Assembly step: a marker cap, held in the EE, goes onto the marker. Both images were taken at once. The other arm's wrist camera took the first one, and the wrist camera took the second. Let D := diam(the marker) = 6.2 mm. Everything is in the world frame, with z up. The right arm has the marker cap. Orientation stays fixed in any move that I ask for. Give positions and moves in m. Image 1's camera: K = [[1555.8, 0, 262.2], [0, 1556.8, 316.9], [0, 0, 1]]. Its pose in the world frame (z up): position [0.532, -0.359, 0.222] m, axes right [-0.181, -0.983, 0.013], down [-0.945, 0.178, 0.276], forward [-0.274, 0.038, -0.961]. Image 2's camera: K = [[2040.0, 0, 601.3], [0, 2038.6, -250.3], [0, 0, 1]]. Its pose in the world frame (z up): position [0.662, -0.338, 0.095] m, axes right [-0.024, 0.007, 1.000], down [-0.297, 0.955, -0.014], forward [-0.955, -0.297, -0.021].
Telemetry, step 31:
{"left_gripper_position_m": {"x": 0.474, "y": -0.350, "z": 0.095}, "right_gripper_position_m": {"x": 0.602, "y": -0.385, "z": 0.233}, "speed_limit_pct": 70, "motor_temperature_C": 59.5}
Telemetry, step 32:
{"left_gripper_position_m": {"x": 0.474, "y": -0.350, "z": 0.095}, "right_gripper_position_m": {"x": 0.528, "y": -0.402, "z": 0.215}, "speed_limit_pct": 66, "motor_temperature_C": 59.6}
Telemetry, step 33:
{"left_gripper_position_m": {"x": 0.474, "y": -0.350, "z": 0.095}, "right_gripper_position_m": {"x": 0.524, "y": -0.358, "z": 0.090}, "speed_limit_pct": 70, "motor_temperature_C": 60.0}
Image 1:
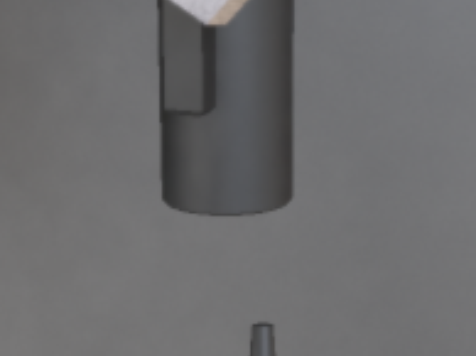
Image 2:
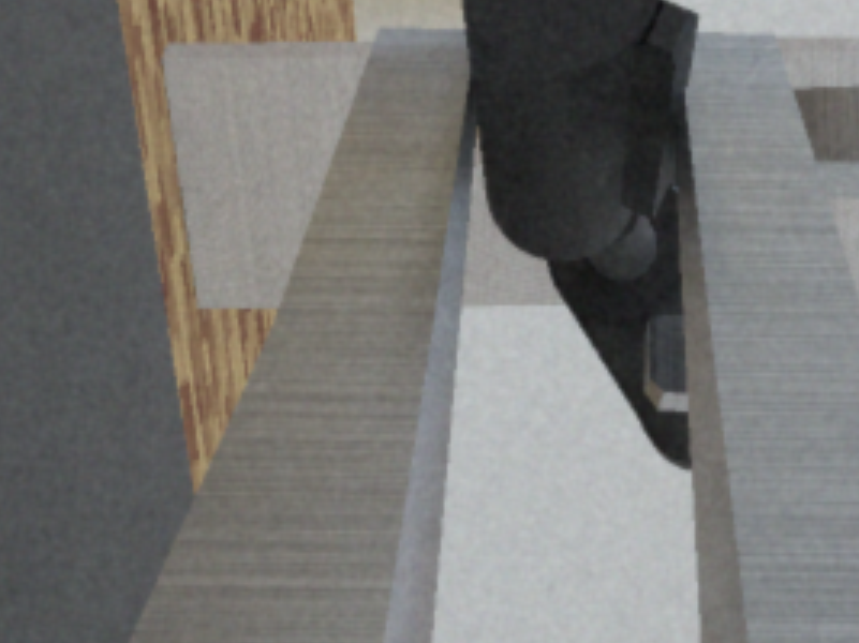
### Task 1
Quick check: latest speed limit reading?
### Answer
70%
